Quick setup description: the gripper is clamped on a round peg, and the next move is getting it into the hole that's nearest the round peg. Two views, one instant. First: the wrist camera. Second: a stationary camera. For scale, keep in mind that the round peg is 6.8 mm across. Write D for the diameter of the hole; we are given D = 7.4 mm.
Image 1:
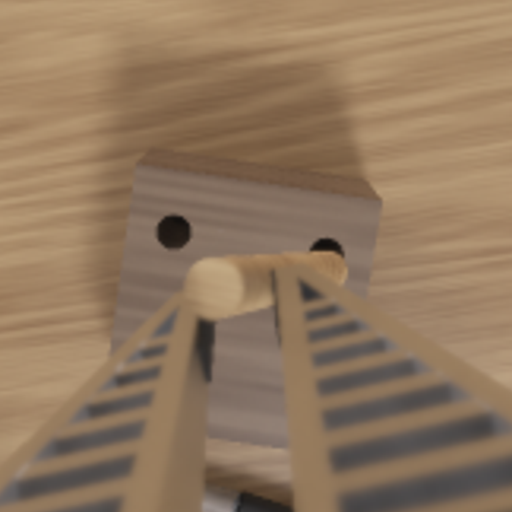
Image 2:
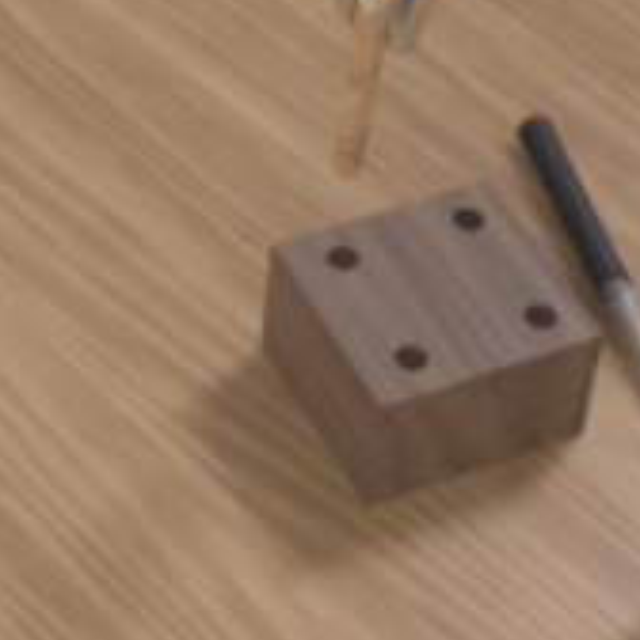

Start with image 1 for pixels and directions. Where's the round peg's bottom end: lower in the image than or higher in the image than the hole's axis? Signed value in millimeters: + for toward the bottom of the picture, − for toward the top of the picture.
-4.0
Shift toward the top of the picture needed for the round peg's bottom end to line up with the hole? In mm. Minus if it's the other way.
-4.0
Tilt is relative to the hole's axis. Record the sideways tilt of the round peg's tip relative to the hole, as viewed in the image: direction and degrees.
Right, 14°
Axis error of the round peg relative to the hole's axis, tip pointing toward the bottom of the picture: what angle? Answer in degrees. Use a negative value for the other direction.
+10
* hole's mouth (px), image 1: (326, 255)
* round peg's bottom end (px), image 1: (328, 270)
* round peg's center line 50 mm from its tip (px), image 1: (258, 281)
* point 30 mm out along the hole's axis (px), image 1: (337, 289)
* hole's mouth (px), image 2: (342, 258)
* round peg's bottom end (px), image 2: (345, 165)
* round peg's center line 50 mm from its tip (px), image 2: (366, 49)
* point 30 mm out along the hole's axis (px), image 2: (354, 161)
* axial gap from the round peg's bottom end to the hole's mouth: 32.4 mm
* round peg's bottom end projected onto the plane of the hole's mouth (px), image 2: (332, 269)
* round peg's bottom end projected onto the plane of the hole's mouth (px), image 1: (317, 236)
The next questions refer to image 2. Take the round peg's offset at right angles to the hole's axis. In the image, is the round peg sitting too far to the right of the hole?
No
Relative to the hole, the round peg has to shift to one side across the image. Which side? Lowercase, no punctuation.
right
